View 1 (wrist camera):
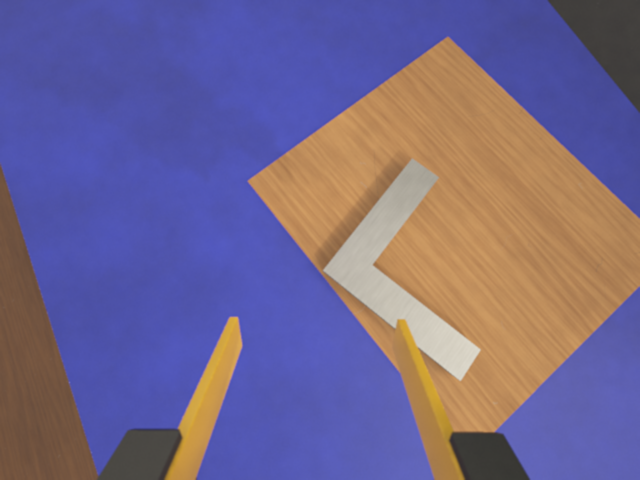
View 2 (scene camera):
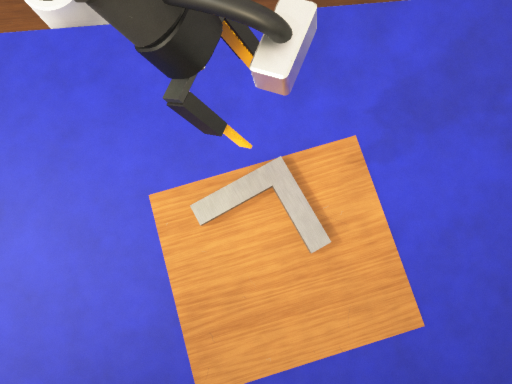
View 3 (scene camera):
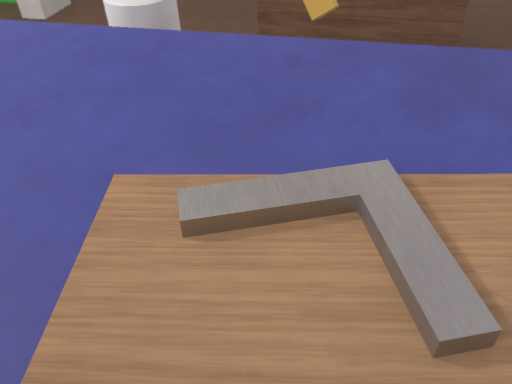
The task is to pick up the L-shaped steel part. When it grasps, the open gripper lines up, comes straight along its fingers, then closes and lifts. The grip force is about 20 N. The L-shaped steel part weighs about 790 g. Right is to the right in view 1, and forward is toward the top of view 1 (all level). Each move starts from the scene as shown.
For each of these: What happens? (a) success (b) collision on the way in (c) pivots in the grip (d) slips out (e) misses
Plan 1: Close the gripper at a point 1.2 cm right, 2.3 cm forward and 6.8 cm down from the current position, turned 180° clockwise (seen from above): e
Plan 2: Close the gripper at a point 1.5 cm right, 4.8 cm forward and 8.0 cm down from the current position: e
